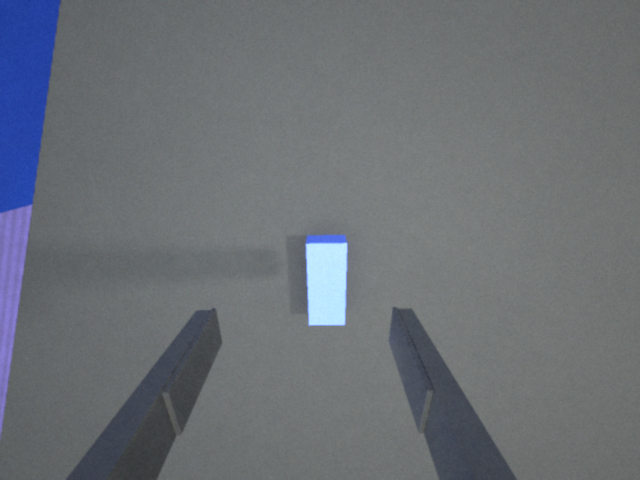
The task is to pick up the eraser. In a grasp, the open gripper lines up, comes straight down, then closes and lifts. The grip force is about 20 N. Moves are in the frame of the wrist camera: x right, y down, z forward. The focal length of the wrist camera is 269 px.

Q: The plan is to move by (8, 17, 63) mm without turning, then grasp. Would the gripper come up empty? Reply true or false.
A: false

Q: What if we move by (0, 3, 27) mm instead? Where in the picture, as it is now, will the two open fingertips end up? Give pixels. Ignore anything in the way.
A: (239, 315) and (376, 314)

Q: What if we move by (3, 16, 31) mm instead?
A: (247, 337) and (380, 336)

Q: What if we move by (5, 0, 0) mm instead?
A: (232, 325) and (403, 324)
